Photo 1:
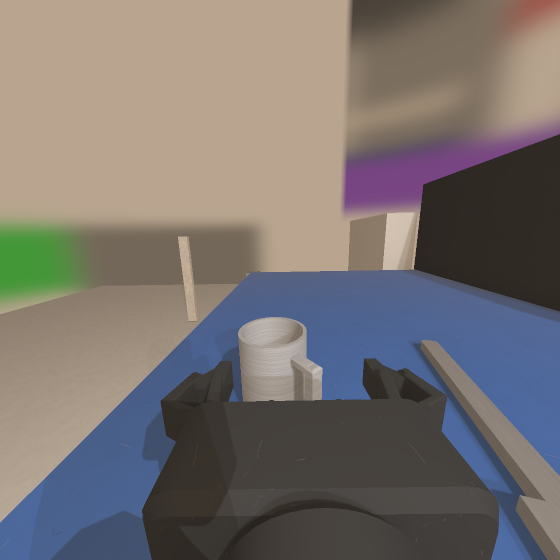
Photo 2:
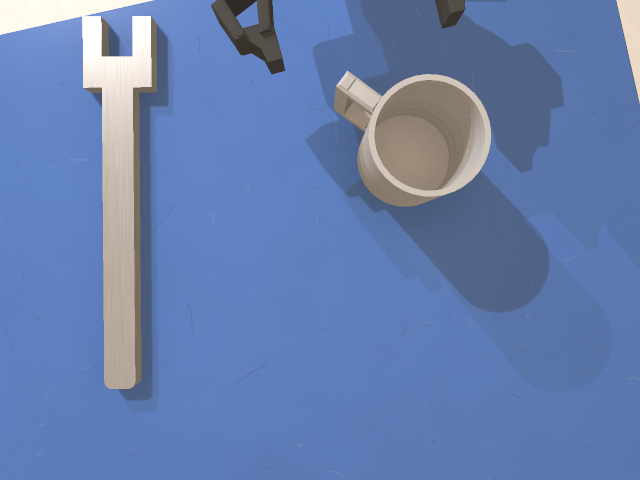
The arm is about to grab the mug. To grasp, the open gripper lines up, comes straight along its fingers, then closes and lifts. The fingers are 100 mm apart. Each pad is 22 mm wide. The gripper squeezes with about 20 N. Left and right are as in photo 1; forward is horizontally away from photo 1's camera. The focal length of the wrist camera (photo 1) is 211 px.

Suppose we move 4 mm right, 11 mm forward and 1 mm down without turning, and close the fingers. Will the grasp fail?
Yes.

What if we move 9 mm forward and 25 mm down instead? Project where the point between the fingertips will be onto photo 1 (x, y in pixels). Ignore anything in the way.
[296, 392]

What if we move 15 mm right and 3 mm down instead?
[316, 375]

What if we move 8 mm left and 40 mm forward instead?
[286, 345]

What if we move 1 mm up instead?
[297, 372]

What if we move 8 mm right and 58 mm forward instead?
[300, 336]

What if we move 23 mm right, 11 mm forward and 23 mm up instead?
[325, 337]

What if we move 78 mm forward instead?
[291, 328]

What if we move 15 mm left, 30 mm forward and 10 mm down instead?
[279, 361]
